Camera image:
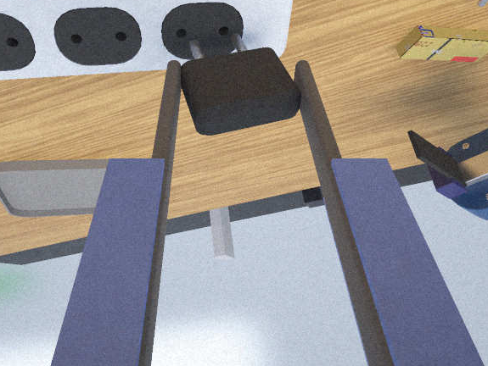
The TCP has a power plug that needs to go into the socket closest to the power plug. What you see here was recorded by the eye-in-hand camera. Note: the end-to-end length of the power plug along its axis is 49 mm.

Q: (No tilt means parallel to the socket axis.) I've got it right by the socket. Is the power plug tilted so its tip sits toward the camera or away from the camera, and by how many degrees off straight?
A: Tip toward the camera, 6°

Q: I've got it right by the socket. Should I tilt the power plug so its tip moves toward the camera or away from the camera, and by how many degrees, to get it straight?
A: Tip away from the camera, 6°

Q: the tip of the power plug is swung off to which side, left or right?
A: left

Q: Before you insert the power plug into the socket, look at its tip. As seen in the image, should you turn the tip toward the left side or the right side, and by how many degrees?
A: The right side, 8 degrees

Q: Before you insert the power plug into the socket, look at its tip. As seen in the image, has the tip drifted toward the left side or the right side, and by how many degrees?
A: The left side, 8 degrees

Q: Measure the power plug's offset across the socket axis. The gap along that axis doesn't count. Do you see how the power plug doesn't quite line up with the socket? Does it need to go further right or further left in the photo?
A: It needs to go further left.

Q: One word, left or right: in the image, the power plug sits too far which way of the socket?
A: right

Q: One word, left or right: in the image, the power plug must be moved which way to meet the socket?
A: left

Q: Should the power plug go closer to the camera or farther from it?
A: Closer

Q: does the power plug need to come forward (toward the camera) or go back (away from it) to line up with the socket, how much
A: forward, 3 mm
